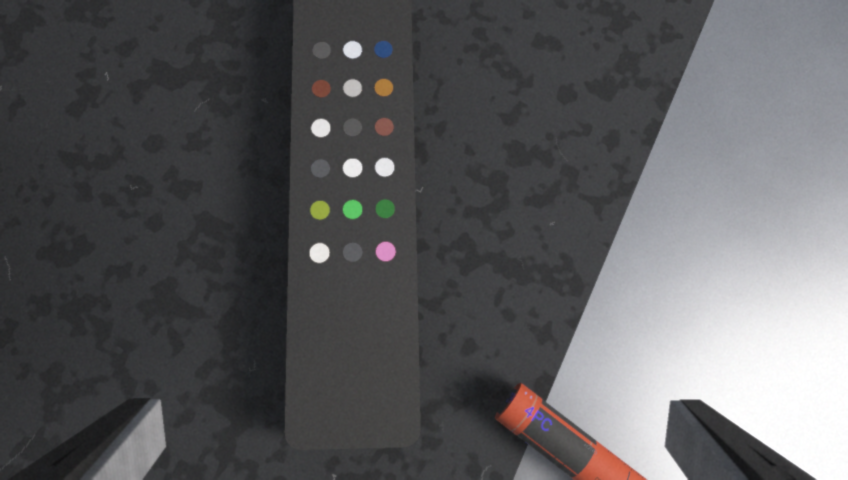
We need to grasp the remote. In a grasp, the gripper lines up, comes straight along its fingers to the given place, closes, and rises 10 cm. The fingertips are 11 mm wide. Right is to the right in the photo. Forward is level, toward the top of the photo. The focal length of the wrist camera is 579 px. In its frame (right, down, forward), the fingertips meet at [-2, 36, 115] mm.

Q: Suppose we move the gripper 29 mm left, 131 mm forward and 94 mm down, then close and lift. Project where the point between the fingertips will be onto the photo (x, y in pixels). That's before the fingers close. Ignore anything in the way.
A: [345, 53]

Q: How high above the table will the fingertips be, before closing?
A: 12 mm

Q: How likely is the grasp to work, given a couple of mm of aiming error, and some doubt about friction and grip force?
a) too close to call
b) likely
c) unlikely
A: b

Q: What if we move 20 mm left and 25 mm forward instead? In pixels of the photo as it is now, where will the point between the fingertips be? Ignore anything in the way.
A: [318, 299]

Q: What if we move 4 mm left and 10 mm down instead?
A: [396, 417]
